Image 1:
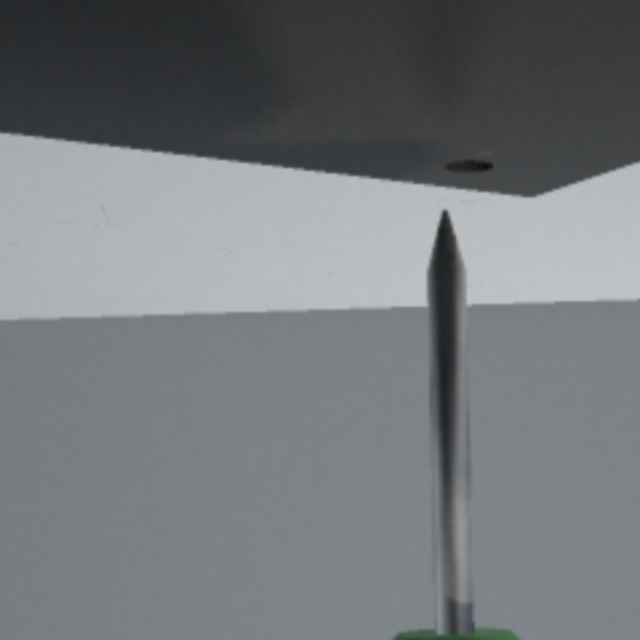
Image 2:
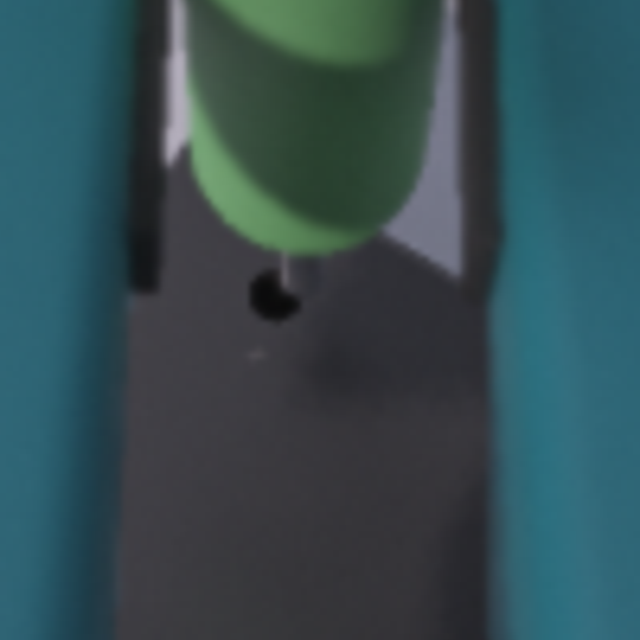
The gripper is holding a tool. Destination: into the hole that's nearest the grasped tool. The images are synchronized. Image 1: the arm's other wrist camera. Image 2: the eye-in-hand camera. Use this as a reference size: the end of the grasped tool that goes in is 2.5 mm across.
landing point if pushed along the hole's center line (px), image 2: (301, 312)
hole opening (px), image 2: (275, 294)
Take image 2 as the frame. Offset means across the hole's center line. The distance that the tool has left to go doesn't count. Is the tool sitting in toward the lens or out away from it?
in
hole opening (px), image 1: (468, 166)
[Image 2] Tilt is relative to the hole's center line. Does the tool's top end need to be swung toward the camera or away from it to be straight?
The top end needs to be swung away from the camera.
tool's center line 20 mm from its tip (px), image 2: (307, 184)
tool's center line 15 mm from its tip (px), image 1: (450, 455)
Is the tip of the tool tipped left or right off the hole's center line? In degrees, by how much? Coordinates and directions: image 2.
1 degree right
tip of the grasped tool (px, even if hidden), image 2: (303, 293)
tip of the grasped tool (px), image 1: (445, 210)
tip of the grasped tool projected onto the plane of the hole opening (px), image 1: (444, 162)
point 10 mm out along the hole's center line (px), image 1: (469, 332)
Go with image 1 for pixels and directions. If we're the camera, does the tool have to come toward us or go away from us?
away from us
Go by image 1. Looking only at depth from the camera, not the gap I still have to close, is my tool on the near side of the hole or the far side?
It's on the near side.
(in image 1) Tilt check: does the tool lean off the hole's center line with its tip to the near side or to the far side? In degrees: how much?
6 degrees to the far side
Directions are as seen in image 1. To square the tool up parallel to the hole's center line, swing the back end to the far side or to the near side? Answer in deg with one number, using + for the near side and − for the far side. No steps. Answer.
-6
